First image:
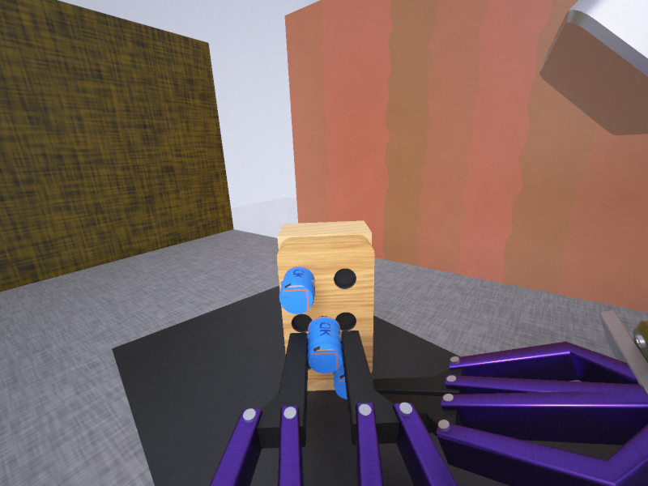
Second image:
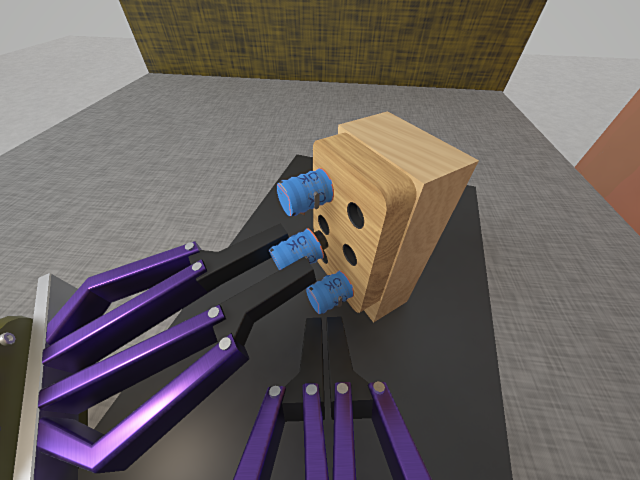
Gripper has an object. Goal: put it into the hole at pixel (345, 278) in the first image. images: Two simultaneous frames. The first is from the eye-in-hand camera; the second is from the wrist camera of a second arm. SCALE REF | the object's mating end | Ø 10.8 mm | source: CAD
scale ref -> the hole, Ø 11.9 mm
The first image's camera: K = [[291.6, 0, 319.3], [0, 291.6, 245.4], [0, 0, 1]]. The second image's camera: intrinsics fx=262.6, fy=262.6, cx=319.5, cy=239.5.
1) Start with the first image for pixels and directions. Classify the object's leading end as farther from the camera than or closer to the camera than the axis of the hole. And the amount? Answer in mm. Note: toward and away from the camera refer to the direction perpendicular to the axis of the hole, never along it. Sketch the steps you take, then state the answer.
The first image: tip at (323, 322), hole at (345, 278)
The second image: tip at (323, 238), hole at (355, 215)
Let g be the gap along the axis, d the offset away from the first image's camera, and s the offset to the right in the first image
s ≈ -15.0 mm
In the first image it looks 22.1 mm out along the axis: 0.42 g + 0.9 d + 0.1 s = 22.1
In the second image it looks 20.4 mm out along the axis: 0.87 g + 0.36 d - 0.35 s = 20.4
Solving: g = 8.1 mm, d = 22.4 mm
Final answer: Farther, 22.4 mm
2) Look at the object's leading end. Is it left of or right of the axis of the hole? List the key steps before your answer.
Tip at (323, 322), hole at (345, 278)
Gap along the axis ≈ 8.4 mm
Pushed straight in, it lands at (323, 315)
Its miss has a component of 25.5 px left
Scale that way ≈ 1.7 px/mm
Offset = 25.5 / 1.7 = 15.0 mm
Final answer: Left
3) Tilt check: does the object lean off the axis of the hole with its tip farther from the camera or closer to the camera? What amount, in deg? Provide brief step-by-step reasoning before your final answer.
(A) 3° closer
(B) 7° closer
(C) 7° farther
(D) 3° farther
If it were straight, the object would be seen about 33° from end-on
It's seen about 40° from end-on
Its tail end leans 40 - 33 = 7° farther from the camera, so its tip points closer to the camera
Final answer: B
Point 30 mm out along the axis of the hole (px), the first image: (350, 304)
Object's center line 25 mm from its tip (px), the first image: (325, 356)
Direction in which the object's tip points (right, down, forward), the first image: [-0.02, -0.43, 0.90]
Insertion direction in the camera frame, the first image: [-0.01, -0.31, 0.95]
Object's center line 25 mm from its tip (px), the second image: (282, 261)
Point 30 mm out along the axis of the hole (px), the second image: (296, 240)
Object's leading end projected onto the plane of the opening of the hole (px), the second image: (336, 232)
